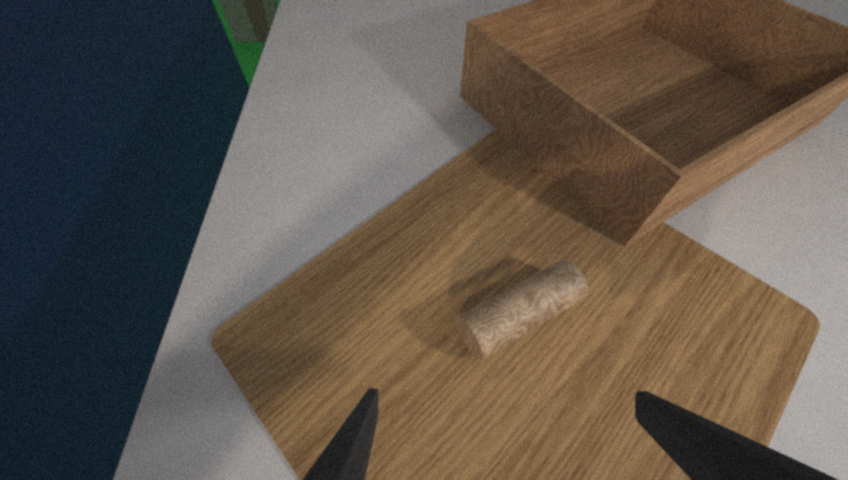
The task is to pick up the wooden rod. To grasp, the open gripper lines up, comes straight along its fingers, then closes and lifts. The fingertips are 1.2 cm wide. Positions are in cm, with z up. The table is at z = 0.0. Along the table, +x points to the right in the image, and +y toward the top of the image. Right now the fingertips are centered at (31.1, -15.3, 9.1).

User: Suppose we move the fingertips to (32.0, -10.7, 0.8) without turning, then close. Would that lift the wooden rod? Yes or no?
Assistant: No
